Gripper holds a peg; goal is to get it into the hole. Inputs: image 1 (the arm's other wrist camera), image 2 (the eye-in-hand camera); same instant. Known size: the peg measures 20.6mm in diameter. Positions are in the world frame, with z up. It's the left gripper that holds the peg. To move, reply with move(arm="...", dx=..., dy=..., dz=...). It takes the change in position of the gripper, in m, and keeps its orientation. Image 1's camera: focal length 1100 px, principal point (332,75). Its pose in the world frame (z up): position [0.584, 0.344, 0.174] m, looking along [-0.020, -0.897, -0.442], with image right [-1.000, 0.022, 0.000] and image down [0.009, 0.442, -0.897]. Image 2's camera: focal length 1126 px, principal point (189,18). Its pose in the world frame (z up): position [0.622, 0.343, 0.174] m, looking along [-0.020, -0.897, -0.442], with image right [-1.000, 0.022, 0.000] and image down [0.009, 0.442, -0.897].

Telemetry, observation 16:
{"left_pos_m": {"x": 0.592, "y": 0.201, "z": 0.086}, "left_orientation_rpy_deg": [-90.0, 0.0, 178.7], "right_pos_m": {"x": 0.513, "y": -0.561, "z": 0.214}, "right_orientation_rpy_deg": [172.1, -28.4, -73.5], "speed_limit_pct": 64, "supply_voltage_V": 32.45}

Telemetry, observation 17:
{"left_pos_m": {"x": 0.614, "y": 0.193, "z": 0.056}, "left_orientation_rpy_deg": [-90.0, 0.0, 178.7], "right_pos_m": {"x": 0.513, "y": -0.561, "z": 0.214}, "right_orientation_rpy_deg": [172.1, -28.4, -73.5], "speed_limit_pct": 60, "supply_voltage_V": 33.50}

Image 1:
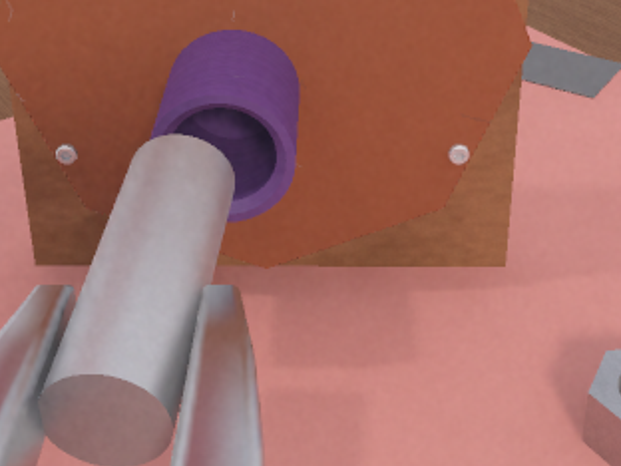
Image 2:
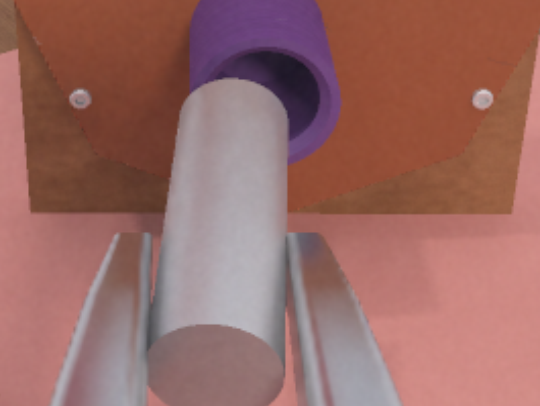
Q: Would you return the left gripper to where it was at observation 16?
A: move(arm="left", dx=-0.022, dy=0.008, dz=0.030)
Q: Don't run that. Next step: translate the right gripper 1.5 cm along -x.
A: move(arm="right", dx=-0.015, dy=0.000, dz=0.000)
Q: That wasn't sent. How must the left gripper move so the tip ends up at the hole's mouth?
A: move(arm="left", dx=-0.007, dy=-0.009, dz=-0.002)
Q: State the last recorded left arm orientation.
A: [-90.0, 0.0, 178.7]
